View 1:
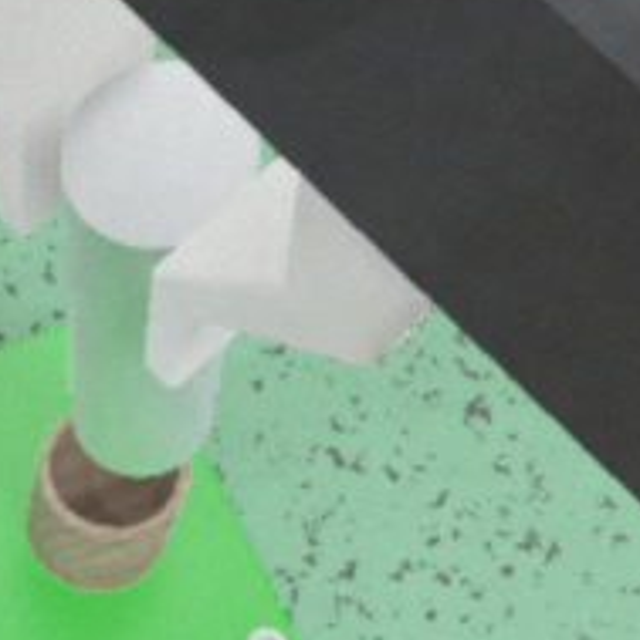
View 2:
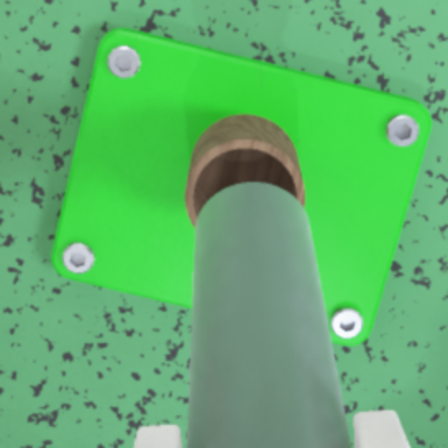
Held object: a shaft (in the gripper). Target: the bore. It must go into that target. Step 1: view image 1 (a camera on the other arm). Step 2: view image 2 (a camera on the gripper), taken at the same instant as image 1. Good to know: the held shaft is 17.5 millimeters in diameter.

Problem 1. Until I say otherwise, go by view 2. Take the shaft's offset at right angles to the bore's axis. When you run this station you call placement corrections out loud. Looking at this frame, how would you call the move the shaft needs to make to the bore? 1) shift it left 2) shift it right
1
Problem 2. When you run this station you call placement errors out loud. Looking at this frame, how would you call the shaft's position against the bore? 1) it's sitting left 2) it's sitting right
2
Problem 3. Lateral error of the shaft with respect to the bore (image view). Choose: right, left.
Right
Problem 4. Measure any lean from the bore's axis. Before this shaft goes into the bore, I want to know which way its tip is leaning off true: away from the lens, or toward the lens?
Toward the lens
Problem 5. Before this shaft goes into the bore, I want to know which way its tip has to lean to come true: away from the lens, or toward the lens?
Away from the lens
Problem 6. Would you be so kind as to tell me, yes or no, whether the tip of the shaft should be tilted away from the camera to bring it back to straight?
Yes
